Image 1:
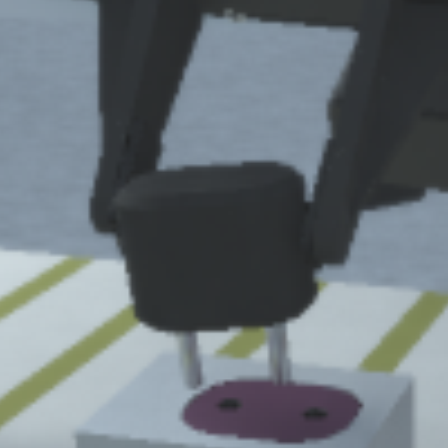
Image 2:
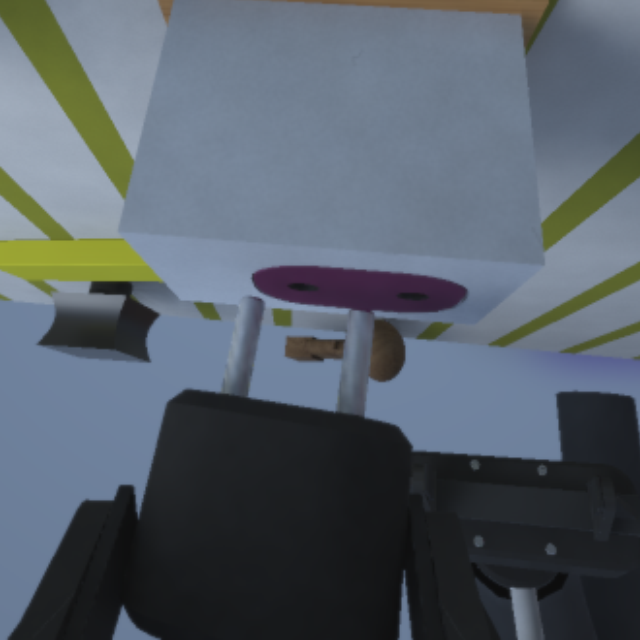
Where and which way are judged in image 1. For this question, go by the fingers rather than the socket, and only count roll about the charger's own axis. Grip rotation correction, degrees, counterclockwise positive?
-13°
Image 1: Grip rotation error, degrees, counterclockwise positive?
+13°
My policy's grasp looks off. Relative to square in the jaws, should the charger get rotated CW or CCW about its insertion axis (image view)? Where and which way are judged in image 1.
CW
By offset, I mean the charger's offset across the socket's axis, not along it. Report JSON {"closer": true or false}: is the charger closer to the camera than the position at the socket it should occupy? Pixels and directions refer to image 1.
{"closer": false}
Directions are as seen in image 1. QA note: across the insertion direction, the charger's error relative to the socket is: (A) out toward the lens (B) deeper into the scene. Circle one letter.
B
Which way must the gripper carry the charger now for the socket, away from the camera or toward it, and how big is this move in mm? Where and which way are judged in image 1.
Toward the camera, 6 mm.
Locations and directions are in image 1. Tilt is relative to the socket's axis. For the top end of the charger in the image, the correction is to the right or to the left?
right
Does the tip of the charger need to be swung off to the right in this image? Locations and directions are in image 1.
No.
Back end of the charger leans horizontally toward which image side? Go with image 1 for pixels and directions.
Left
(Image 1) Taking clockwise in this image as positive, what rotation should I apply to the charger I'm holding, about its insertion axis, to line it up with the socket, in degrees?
+13°
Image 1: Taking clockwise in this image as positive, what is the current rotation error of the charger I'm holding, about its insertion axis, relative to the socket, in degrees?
-13°
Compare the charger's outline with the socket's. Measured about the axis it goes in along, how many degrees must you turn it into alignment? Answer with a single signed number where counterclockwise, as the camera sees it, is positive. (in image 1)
-13 degrees
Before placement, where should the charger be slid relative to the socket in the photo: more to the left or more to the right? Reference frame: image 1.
It should be slid more to the right.
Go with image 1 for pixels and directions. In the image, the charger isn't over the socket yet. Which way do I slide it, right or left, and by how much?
Right, 7 mm
